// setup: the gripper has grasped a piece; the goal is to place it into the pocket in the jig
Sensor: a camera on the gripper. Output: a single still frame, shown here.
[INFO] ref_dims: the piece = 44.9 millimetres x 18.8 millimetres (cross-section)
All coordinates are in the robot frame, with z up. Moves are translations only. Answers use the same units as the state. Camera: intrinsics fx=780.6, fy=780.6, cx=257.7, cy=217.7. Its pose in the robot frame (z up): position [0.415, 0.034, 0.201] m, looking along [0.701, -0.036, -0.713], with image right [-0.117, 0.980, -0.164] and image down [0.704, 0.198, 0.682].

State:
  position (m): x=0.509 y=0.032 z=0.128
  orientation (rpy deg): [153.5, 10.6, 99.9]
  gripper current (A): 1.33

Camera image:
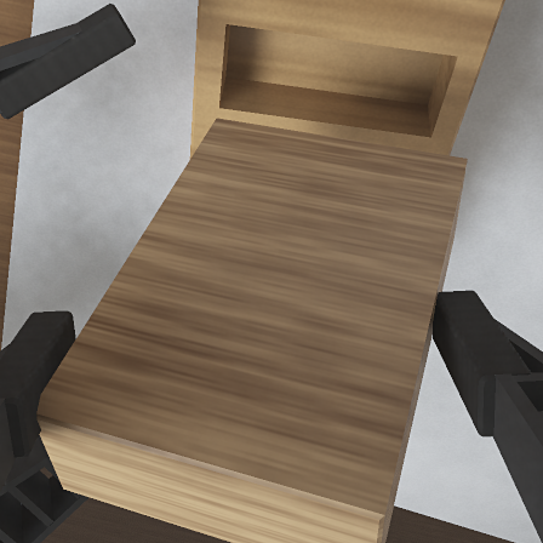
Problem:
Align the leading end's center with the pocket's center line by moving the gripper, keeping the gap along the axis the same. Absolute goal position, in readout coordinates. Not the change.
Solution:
x=0.509 y=0.031 z=0.128
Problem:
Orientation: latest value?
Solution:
[153.5, 10.6, 99.9]
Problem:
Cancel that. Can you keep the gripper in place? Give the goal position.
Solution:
x=0.509 y=0.032 z=0.128
